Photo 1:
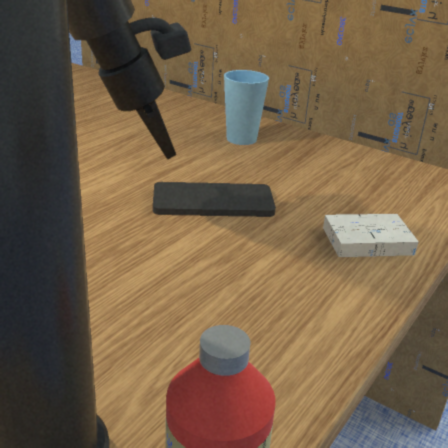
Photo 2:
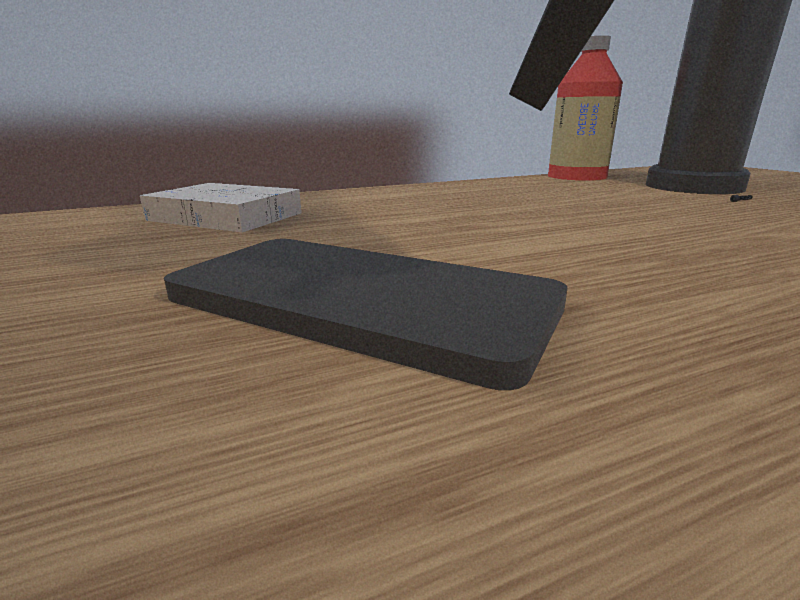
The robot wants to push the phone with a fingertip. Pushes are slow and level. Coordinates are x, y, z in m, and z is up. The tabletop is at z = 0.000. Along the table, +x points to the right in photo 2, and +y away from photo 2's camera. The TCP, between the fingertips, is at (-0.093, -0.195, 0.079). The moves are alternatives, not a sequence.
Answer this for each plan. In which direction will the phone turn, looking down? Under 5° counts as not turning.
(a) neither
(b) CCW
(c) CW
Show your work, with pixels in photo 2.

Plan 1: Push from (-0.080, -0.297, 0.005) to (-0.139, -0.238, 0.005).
Center of mass: (358, 290)
Path: (668, 462) to (401, 339)
Looking along the push, its line passes 0.019 m left of the center of mass.
The fingertip meets that side 48° from head-on, so it slides along it, and the force ends up right of the center of mass.
That turns it counterclockwise.
Answer: b

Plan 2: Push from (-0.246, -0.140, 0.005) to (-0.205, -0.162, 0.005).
Center of mass: (358, 290)
Path: (203, 255) to (268, 267)
Looking along the push, its line passes 0.004 m left of the center of mass.
That leaves almost no lever to turn it.
Answer: a

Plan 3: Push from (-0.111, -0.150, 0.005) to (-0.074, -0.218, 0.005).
Center of mass: (358, 290)
Path: (453, 259) to (570, 313)
Looking along the push, its line passes 0.061 m left of the center of mass.
Pushing on the left turns it clockwise.
Answer: c

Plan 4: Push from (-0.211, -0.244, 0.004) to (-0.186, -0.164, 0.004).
Center of mass: (358, 290)
Path: (180, 350) to (304, 270)
Looking along the push, its line passes 0.036 m left of the center of mass.
Pushing on the left turns it clockwise.
Answer: c

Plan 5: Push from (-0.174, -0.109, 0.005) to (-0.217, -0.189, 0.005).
Center of mass: (358, 290)
Path: (343, 239) to (222, 288)
Looking along the push, its line passes 0.054 m right of the center of mass.
Pushing on the right turns it counterclockwise.
Answer: b
